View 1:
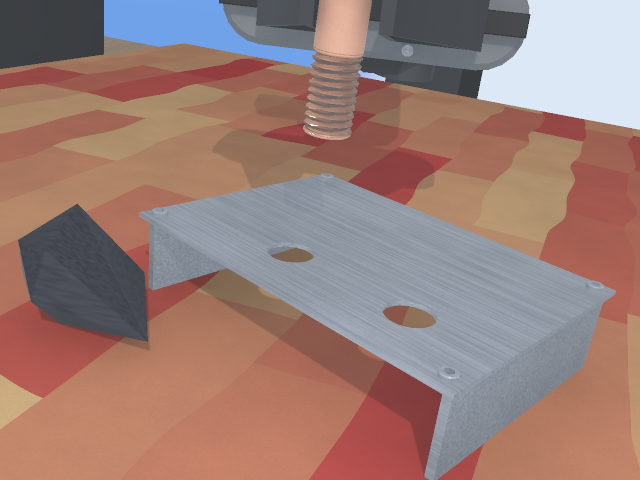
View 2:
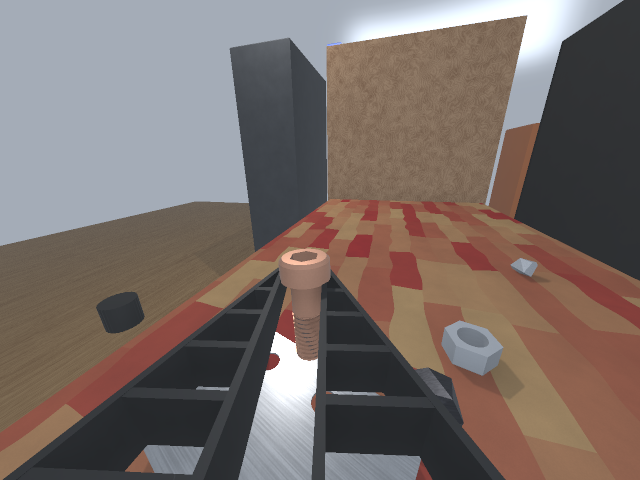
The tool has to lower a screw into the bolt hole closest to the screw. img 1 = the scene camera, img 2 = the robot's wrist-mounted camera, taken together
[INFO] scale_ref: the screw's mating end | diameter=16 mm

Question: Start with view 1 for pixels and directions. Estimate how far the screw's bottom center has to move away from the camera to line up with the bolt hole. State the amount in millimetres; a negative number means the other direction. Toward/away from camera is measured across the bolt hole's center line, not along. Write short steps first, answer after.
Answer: View 1: bottom at (326, 132), bolt hole at (290, 252)
View 2: bottom at (310, 350), bolt hole at (324, 401)
Let g be the gap along the axis, d the offset away from view 1's camera, and s the offset to the right in view 1
s ≈ 7.2 mm
In view 1 it looks 39.4 mm out along the axis: 0.91 g + 0.41 d - 0.01 s = 39.4
In view 2 it looks 23.3 mm out along the axis: 0.57 g - 0.81 d - 0.08 s = 23.3
Solving: g = 43.0 mm, d = 0.8 mm
So: -0.8

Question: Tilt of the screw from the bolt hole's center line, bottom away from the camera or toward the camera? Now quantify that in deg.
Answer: Away, 3 degrees

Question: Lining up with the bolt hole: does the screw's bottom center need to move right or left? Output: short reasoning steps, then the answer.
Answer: Bottom at (326, 132), bolt hole at (290, 252)
Gap along the axis ≈ 42.8 mm
Pushed straight in, it lands at (311, 253)
Its miss has a component of 20.8 px right
Scale that way ≈ 2.91 px/mm
Offset = 20.8 / 2.91 = 7.1 mm
So: Left

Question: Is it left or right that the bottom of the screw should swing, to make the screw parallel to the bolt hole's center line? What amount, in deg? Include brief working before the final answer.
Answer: Bottom at (326, 132)
30 mm back along its center line: (340, 37)
If it were straight, that would be at (338, 36)
The difference has a component of 1.8 px right
At about 3.29 px/mm, that's 1.8 / 3.29 = 0.5 mm
Its upper end leans asin(0.5 / 30) = 1° that way, so its bottom points left
So: Right, 1 degree

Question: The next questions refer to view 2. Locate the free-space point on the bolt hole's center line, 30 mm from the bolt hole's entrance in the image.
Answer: (323, 365)

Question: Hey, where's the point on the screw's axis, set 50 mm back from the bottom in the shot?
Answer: (304, 266)

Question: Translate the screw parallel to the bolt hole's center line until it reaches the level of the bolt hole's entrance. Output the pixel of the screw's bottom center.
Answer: (312, 404)
